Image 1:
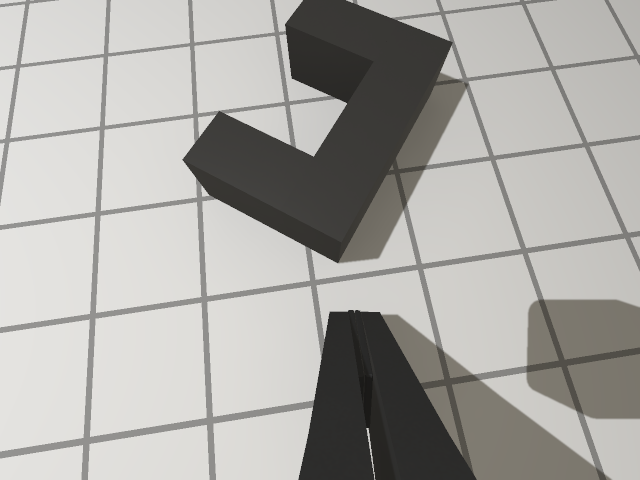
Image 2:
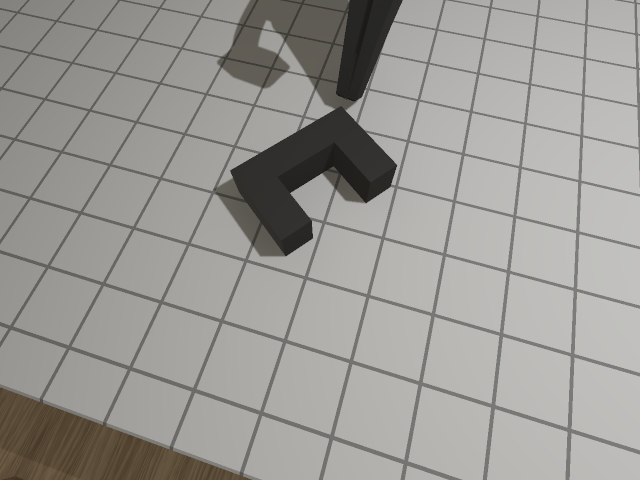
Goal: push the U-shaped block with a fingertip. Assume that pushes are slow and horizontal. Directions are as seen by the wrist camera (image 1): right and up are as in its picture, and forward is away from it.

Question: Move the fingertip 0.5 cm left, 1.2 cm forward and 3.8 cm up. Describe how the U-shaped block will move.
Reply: It slides along with almost no turn.

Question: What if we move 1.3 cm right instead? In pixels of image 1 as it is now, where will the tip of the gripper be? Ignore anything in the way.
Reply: [391, 331]

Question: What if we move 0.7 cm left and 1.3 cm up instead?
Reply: [332, 293]

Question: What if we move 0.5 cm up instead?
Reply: [352, 315]
